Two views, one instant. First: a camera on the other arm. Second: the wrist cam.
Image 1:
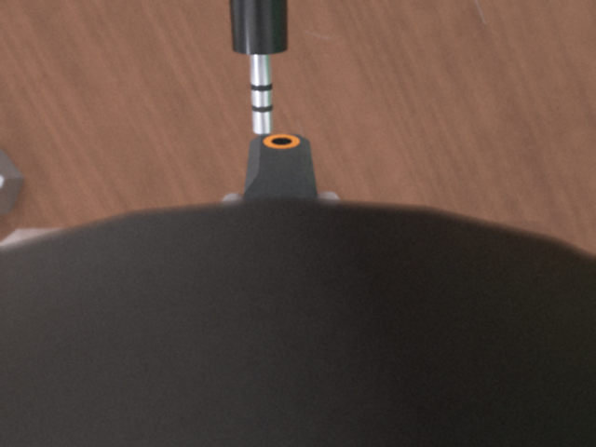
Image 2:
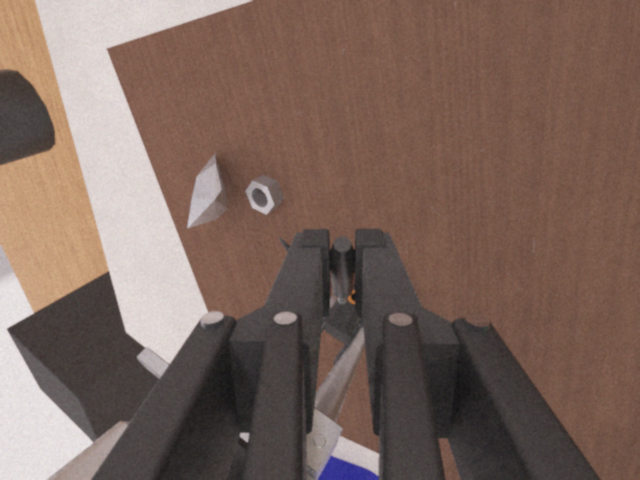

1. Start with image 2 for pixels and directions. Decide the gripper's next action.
Move the held plug 5.6 mm to the right and 3.6 mm further from the camera. Then slide it straight in.
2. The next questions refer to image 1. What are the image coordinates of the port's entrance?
[281, 141]
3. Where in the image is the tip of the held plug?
[263, 132]
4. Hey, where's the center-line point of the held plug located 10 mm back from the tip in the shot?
[261, 74]
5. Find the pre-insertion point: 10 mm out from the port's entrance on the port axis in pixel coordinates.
[280, 88]
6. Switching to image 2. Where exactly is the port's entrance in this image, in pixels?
[355, 297]
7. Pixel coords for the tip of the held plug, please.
[342, 300]
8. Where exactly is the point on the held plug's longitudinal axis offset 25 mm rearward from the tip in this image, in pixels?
[342, 277]
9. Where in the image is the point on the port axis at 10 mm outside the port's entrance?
[355, 288]
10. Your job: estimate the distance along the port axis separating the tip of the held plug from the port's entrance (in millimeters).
4.0
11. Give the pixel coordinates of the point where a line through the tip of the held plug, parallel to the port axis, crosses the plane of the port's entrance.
[342, 304]
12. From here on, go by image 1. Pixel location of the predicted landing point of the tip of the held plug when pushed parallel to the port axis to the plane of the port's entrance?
[264, 154]
